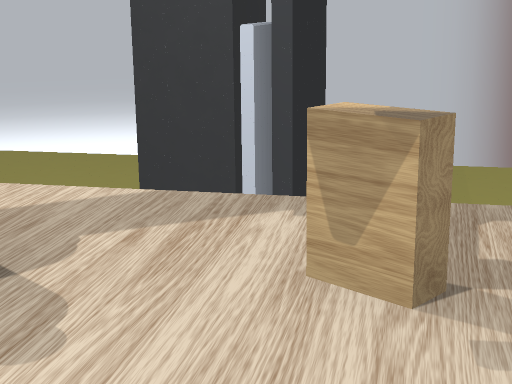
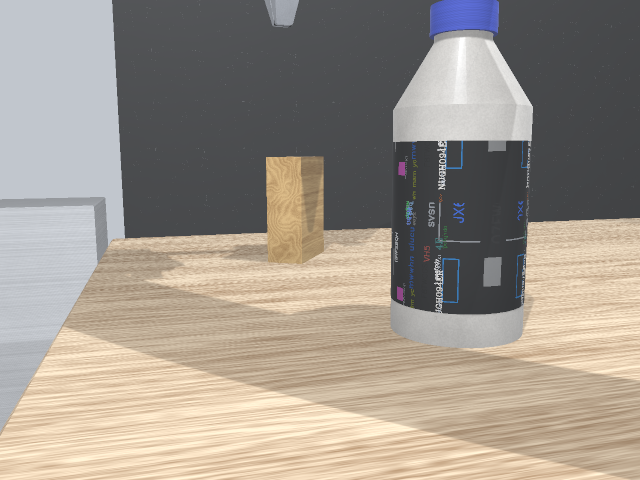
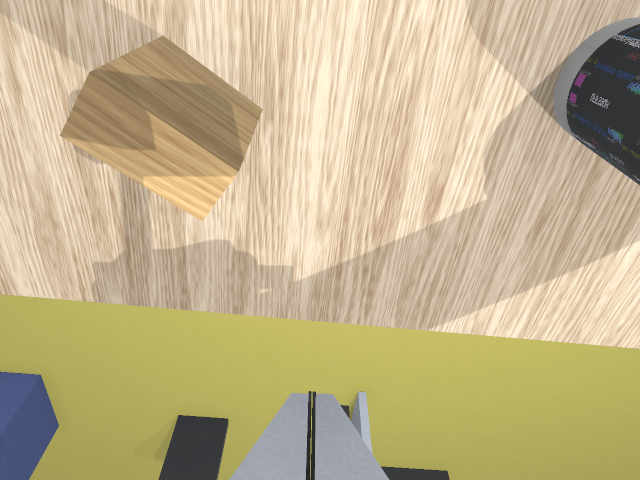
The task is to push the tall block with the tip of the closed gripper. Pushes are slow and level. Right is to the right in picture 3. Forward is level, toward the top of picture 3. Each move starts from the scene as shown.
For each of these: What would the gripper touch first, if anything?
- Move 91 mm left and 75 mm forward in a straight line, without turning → Nothing
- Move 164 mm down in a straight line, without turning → The tall block
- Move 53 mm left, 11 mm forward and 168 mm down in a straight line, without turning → The tall block
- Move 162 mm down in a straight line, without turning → The tall block
